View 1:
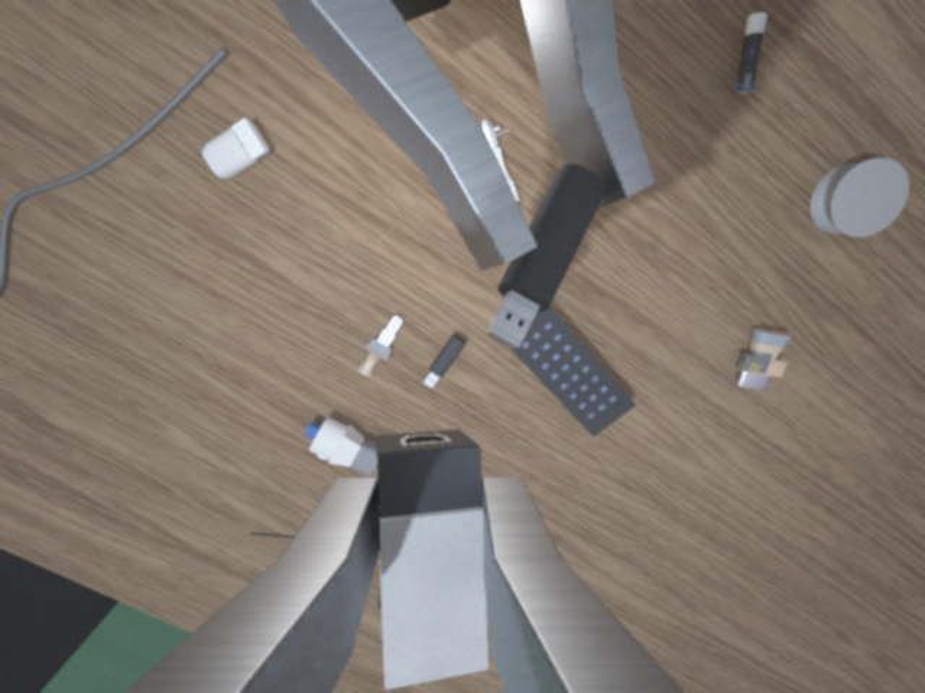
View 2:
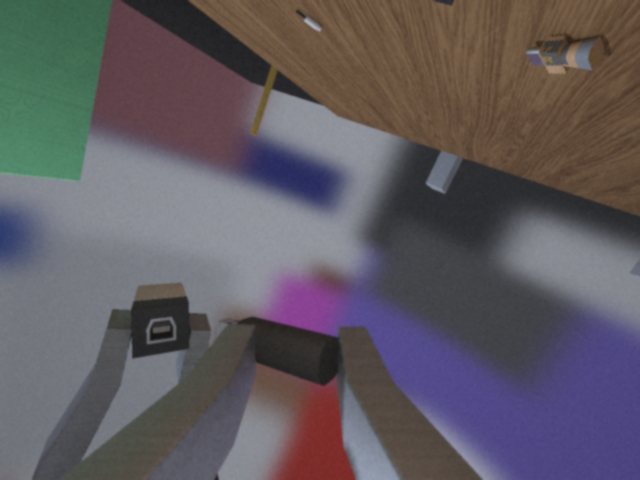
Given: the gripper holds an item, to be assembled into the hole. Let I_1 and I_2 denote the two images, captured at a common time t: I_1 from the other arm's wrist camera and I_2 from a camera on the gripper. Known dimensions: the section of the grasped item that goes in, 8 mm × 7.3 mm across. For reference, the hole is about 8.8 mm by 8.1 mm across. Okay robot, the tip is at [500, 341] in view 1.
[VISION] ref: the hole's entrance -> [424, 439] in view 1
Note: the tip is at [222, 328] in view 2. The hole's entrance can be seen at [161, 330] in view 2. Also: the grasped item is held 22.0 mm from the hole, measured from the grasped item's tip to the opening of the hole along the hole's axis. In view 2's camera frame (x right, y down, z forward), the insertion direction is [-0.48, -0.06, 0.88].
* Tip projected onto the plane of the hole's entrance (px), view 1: [503, 429]
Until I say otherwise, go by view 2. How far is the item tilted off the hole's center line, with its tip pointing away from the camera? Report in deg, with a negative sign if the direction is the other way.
-7
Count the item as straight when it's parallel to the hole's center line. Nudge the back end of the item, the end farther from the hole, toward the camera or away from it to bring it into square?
Toward the camera
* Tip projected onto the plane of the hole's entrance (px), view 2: [213, 312]
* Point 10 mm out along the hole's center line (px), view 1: [422, 395]
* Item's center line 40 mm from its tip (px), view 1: [568, 207]
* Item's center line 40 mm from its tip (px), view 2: [309, 354]
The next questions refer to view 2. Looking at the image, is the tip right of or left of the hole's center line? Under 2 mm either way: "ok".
Right
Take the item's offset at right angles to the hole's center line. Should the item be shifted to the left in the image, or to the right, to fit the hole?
It should be shifted to the left.
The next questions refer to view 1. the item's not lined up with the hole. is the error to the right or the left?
to the right
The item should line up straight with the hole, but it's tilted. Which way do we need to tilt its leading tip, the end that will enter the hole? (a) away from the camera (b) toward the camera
a
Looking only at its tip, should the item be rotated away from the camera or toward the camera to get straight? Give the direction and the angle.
Away from the camera, 7°
